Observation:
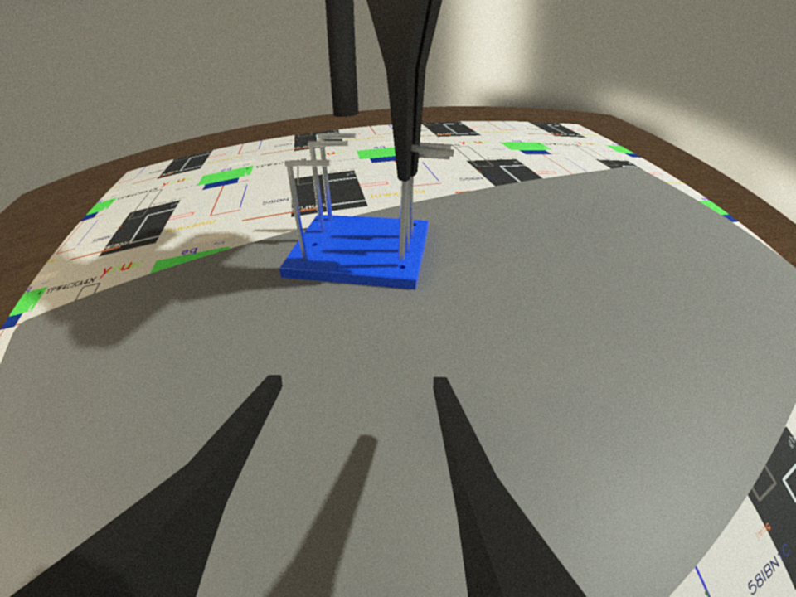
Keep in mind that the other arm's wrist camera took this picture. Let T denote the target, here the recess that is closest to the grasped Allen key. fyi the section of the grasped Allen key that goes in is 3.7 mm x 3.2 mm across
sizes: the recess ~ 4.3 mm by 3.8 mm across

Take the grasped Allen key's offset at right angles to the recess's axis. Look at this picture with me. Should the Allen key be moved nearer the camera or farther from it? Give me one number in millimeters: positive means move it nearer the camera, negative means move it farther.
+1.5 mm

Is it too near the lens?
No

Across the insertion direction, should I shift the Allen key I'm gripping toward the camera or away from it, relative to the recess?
I should shift it toward the camera.

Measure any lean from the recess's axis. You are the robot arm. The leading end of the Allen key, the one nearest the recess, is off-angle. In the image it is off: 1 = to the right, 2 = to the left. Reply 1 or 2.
2

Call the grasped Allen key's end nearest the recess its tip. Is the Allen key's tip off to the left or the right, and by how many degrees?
The left, 2°
